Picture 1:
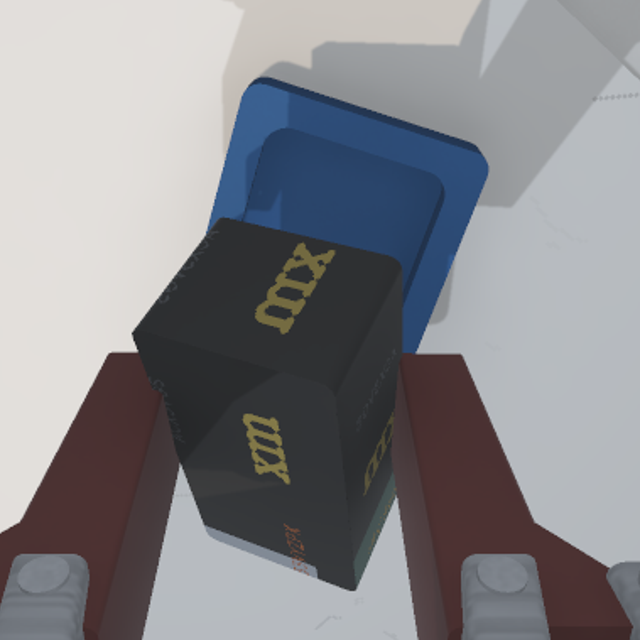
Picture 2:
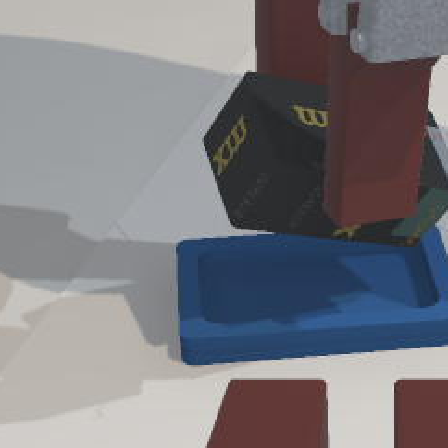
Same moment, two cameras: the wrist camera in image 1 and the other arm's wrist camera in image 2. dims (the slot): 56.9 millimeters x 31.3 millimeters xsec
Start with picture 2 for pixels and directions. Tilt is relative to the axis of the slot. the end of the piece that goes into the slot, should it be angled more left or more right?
right
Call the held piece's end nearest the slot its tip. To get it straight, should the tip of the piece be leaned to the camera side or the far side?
Lean it 13° to the camera side.
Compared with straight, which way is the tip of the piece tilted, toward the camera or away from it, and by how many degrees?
Away from the camera, 13°
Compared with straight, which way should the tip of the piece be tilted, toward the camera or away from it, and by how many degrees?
Toward the camera, 13°
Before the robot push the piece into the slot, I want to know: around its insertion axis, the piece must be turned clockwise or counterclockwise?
Clockwise
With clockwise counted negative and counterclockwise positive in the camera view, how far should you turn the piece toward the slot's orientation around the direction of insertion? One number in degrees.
-17°
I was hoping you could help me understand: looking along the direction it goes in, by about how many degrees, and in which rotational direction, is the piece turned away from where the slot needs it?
17° counterclockwise
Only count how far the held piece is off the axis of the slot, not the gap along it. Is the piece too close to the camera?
No.
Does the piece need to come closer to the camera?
Yes.
